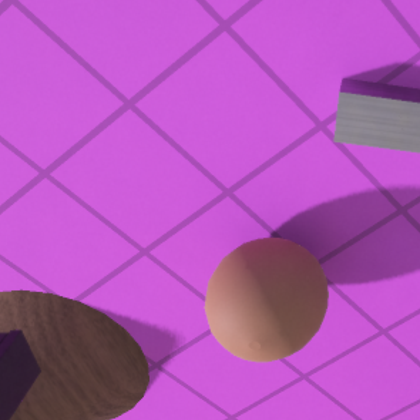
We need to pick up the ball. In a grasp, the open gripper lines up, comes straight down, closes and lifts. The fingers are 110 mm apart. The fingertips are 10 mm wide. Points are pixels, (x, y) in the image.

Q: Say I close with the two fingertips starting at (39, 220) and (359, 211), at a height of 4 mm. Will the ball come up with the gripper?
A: No
